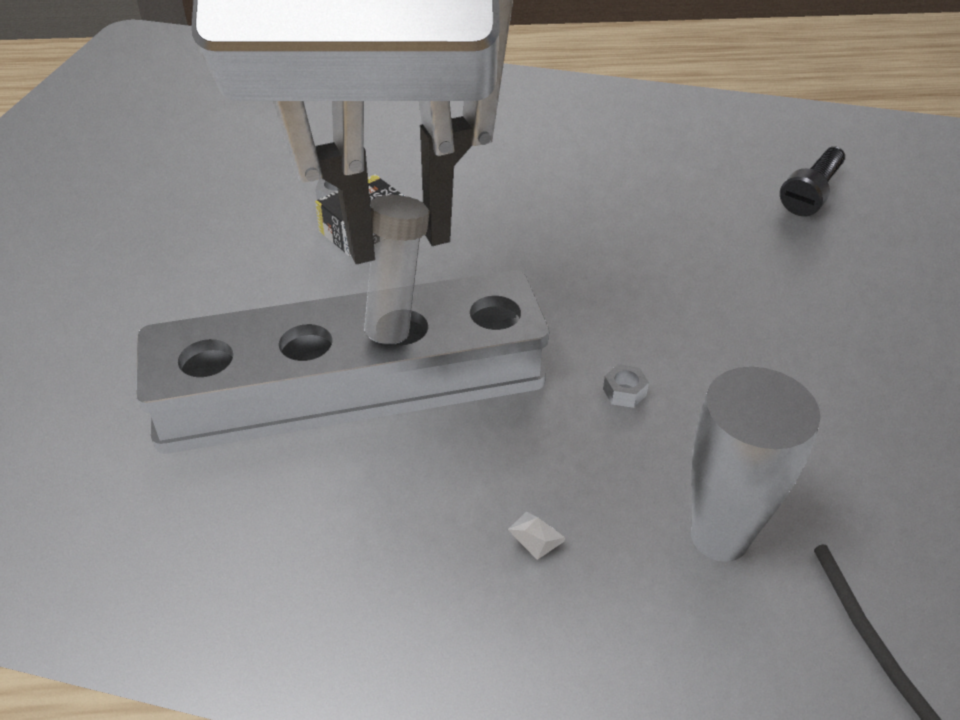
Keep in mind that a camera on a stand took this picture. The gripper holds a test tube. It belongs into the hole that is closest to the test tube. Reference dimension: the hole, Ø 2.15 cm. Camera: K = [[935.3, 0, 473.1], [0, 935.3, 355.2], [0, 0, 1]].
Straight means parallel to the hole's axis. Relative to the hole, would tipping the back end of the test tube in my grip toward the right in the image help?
No

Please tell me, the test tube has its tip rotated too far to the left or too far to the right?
Too far to the left.

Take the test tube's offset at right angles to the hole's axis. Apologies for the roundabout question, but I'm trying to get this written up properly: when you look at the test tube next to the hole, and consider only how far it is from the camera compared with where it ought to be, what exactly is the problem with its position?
It's too close to the camera

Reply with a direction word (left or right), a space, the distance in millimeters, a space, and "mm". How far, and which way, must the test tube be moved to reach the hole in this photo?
right 6.6 mm

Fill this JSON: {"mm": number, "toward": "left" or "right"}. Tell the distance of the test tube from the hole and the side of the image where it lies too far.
{"mm": 6.6, "toward": "left"}

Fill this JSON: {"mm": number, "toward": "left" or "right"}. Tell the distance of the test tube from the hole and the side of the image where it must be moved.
{"mm": 6.6, "toward": "right"}

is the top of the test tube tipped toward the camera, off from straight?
no

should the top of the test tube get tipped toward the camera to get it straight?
yes

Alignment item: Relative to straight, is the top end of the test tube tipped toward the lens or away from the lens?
The top end is tipped 12° away from the lens.
